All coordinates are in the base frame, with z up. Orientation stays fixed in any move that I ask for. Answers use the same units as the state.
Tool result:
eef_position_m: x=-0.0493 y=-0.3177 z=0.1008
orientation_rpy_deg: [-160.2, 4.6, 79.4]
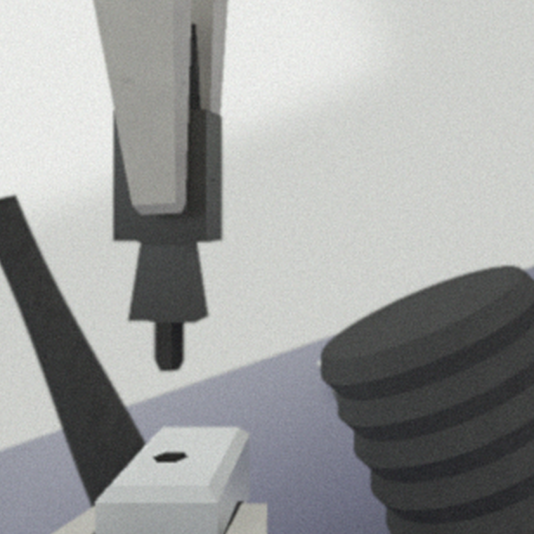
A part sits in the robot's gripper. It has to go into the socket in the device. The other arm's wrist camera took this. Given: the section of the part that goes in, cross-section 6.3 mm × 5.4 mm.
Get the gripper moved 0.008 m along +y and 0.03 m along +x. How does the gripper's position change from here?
x=0.0300 y=0.0080 z=0.0000

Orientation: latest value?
[-160.2, 4.6, 79.4]
